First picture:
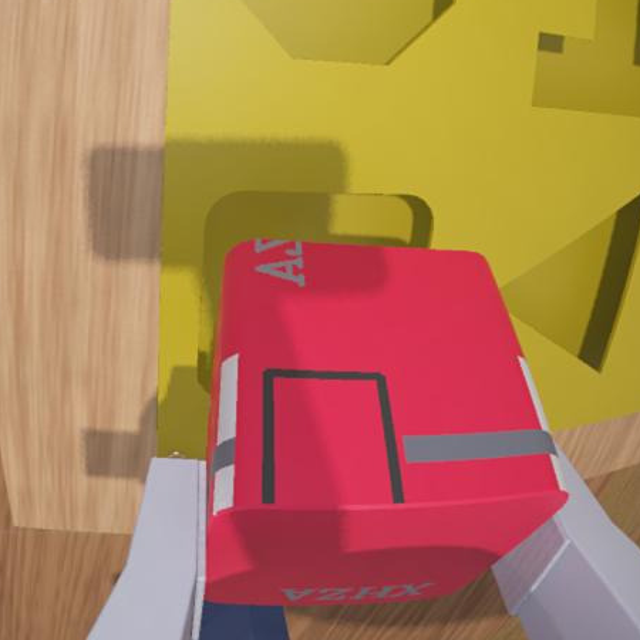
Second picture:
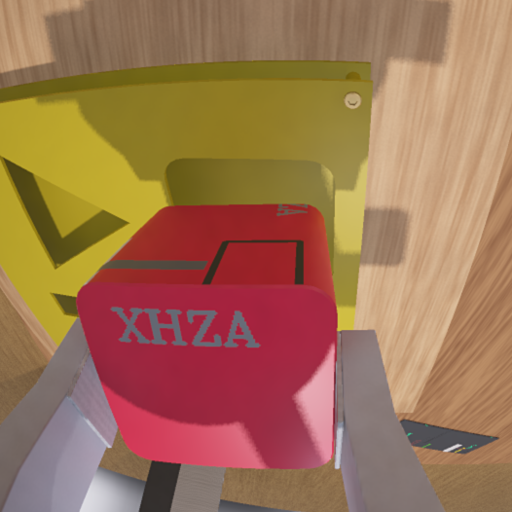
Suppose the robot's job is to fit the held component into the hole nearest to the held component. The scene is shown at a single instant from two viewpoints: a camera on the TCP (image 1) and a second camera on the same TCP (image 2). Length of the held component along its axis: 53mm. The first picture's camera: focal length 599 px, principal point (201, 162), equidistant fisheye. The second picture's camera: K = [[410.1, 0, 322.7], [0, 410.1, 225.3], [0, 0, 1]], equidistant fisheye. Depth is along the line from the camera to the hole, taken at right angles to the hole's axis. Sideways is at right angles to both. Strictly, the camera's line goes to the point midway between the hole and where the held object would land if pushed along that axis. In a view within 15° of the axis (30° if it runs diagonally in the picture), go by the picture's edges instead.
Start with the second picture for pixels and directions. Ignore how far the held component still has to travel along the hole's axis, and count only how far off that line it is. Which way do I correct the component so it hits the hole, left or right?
left
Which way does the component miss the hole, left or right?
right
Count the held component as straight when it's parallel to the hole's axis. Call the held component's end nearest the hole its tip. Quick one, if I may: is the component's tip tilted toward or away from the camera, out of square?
Away
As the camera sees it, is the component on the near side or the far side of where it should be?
the far side
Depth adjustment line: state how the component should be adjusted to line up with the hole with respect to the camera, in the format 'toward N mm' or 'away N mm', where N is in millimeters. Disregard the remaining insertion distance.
toward 3.4 mm
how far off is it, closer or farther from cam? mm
farther, 3.4 mm
